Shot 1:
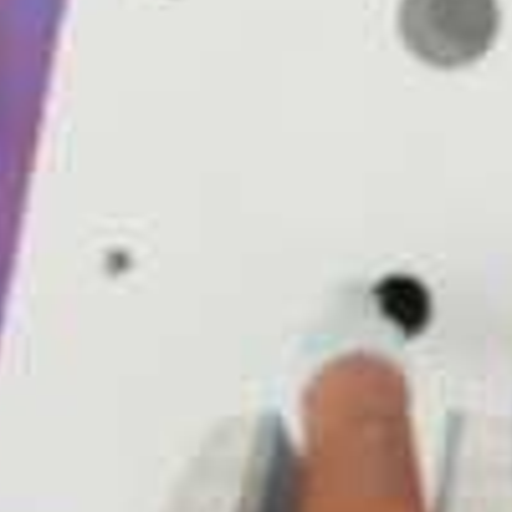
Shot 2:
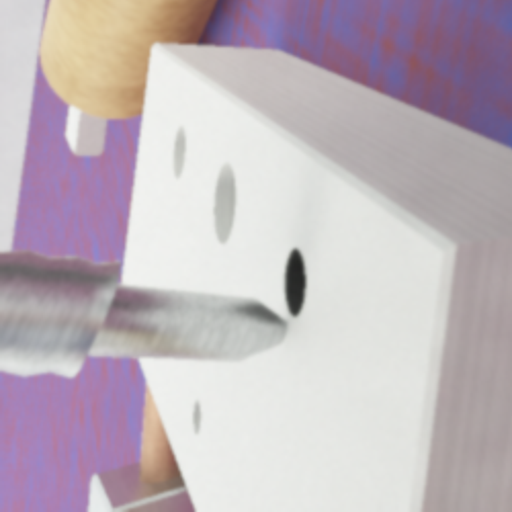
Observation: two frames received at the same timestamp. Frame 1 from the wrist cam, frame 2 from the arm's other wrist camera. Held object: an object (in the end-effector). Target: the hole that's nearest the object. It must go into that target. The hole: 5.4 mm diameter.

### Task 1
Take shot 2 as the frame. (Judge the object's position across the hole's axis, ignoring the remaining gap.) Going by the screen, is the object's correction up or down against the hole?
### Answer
The correction is up on the screen.
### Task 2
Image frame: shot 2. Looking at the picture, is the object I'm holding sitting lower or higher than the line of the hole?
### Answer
lower
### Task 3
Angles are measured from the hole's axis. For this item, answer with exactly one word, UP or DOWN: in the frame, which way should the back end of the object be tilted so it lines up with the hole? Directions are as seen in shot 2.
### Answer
DOWN
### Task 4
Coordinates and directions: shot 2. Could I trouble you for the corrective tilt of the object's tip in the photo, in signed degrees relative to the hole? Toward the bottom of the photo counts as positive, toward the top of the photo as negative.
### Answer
-15°
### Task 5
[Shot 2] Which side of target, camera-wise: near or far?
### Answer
Far.
